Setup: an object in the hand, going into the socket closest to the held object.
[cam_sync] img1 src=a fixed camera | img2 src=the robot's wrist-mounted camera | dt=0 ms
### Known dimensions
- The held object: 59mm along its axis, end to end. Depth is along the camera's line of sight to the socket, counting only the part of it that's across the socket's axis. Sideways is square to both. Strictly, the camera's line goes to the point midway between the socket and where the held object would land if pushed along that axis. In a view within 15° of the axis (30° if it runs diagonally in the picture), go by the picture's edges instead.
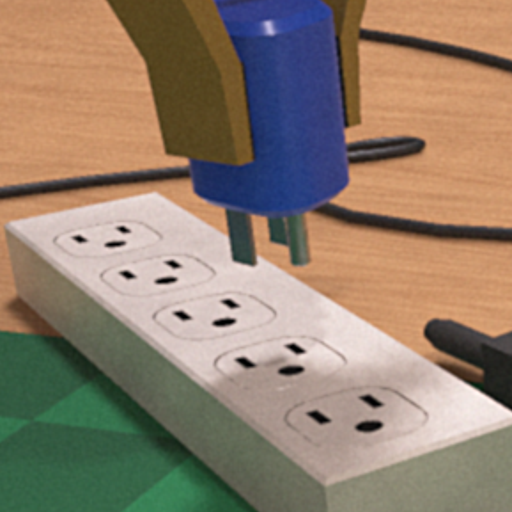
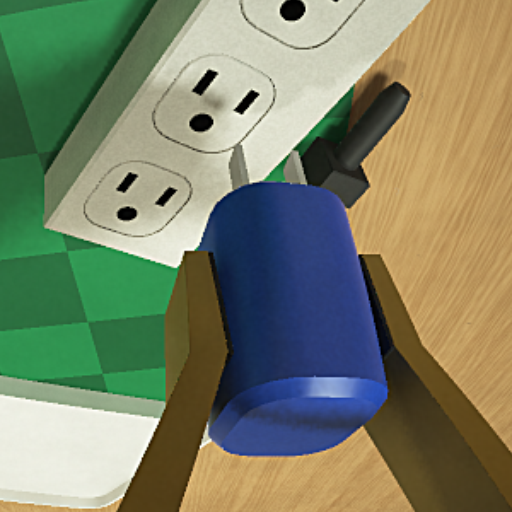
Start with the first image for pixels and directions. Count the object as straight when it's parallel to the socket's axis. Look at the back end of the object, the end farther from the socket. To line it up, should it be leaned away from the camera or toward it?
Away

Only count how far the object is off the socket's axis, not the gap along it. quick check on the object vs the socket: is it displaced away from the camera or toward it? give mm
away from the camera, 4.2 mm

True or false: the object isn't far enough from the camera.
False

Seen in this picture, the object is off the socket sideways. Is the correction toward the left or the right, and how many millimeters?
Toward the left, 3.0 mm

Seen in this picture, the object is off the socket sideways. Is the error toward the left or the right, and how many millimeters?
Toward the right, 3.0 mm

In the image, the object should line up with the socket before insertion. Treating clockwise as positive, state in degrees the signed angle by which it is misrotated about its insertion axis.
-23°
